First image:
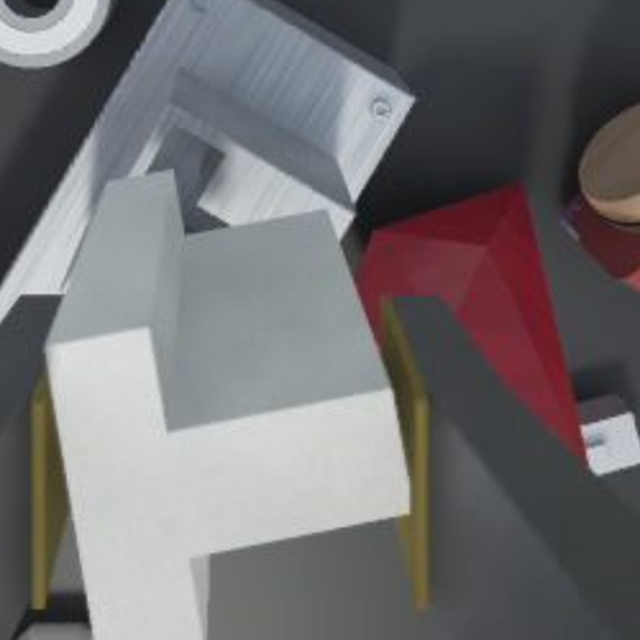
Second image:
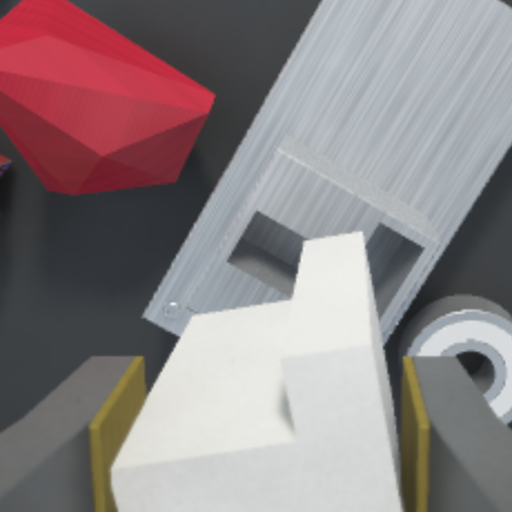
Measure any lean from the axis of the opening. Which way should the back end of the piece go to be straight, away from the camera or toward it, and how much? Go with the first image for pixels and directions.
Away from the camera, 2 degrees.
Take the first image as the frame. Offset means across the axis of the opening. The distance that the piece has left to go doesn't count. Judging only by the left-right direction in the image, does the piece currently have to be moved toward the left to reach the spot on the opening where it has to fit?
Yes
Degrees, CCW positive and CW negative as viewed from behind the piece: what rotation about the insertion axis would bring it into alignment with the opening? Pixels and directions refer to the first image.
-41°
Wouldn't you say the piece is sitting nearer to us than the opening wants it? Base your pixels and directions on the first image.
Yes
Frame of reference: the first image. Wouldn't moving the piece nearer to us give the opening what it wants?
No
